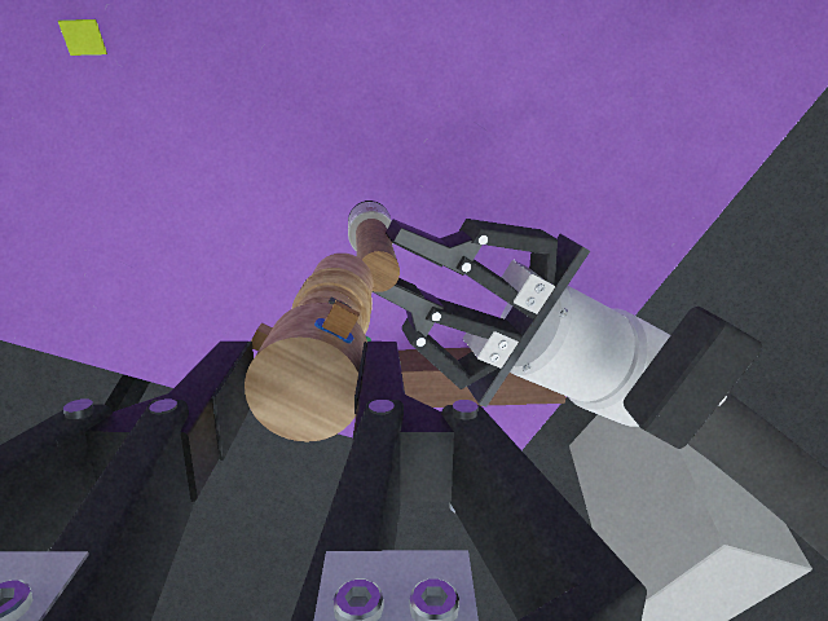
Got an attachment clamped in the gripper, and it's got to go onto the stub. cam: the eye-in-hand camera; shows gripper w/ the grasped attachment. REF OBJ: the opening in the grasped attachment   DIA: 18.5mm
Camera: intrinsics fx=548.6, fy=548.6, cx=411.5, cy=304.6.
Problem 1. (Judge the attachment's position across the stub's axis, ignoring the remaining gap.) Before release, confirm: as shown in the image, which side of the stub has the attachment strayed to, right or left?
Left
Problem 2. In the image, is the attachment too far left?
Yes
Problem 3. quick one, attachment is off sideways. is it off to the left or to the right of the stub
to the left
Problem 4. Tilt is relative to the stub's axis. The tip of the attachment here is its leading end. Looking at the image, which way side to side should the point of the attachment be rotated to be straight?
Left
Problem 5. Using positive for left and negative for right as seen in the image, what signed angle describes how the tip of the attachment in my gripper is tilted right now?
-5°
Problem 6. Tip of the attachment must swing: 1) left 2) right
1
